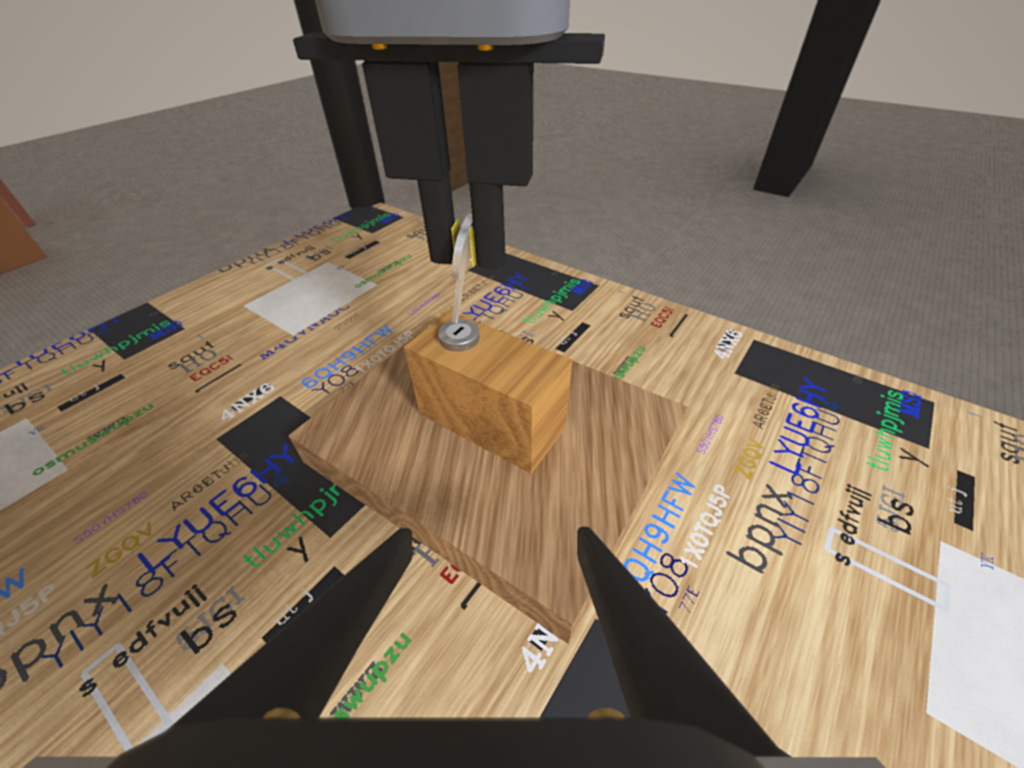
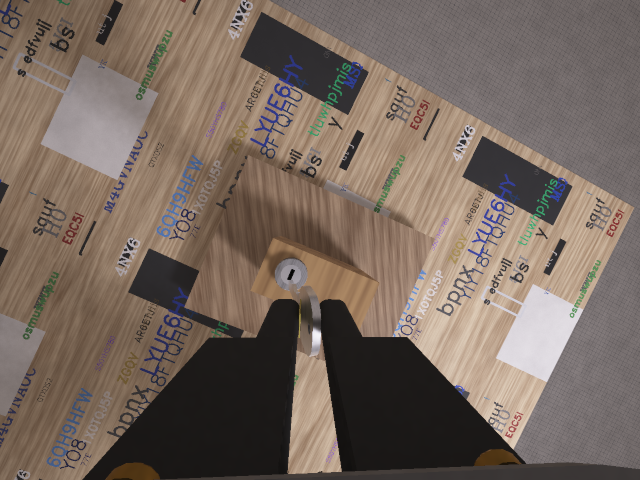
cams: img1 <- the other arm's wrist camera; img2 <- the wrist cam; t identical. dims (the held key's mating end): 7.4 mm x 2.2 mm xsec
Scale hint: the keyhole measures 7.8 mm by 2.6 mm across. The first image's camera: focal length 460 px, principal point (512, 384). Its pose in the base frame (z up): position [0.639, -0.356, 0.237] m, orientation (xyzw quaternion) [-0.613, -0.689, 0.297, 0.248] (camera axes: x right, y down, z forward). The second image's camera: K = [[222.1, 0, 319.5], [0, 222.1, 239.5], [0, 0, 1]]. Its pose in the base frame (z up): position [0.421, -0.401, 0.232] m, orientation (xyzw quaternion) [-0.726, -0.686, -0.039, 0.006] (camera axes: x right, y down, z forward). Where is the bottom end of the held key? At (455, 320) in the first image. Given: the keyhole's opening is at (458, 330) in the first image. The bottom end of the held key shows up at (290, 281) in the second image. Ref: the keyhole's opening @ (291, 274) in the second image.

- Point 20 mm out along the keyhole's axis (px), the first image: (454, 299)
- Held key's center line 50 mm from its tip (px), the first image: (465, 240)
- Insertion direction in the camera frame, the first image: [0.02, 0.71, 0.70]
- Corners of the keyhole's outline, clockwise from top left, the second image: (291, 268), (295, 270), (290, 281), (286, 279)
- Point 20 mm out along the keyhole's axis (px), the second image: (288, 281)
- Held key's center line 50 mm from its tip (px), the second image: (310, 323)
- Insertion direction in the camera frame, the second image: [-0.07, -0.04, 1.00]
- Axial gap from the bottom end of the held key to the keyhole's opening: 8.5 mm
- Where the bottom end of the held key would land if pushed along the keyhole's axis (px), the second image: (290, 278)
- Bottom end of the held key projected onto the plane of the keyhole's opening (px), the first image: (457, 333)
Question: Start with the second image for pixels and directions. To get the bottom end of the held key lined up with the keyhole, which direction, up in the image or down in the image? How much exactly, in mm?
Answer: Up, 2.6 mm
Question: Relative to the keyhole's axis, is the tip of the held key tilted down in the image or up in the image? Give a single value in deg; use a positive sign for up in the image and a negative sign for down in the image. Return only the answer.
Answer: +7
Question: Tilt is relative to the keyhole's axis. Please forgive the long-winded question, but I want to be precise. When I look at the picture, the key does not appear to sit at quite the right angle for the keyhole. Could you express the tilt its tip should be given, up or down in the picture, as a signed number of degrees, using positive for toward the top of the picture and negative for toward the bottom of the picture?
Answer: -7°
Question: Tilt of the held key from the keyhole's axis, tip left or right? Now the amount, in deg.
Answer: Left, 13°
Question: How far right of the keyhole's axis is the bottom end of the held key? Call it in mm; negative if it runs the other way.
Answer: -0.1
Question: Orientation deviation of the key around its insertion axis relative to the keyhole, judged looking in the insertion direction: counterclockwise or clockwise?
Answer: counterclockwise
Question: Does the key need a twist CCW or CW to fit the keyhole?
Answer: It needs a 22° twist CW.
